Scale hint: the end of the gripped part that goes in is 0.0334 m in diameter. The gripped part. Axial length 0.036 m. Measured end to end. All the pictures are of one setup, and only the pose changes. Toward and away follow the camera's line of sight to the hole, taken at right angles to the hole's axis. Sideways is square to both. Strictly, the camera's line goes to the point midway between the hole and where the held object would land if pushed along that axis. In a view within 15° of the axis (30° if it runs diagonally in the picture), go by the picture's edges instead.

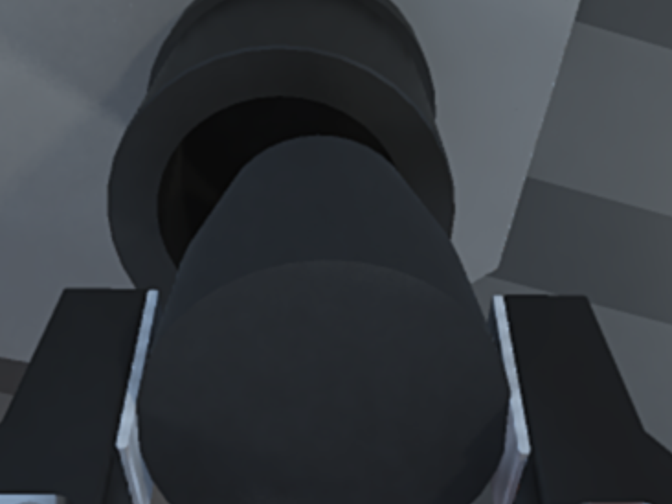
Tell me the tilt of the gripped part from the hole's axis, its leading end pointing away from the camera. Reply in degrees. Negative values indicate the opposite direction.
-2

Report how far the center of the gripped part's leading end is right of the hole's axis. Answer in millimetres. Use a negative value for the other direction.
5.1

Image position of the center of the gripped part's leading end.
(318, 224)

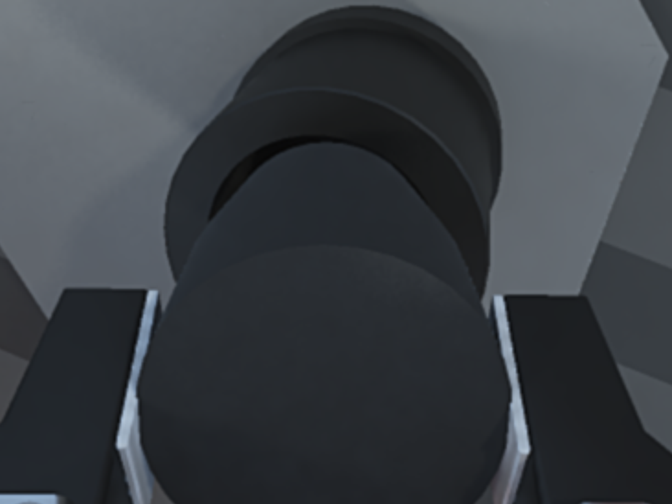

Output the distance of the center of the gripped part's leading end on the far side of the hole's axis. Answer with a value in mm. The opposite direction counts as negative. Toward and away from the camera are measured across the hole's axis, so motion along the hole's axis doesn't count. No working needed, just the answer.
-5.8

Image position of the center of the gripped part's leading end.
(326, 232)

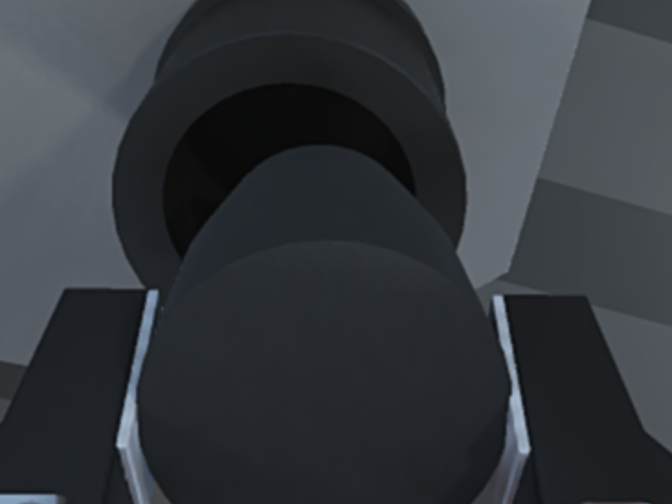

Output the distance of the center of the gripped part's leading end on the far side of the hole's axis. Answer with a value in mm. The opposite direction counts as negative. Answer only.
4.1

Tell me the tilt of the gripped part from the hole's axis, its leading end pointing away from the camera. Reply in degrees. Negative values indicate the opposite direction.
1

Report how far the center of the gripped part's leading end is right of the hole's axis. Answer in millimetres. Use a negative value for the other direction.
4.2

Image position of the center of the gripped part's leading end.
(319, 235)
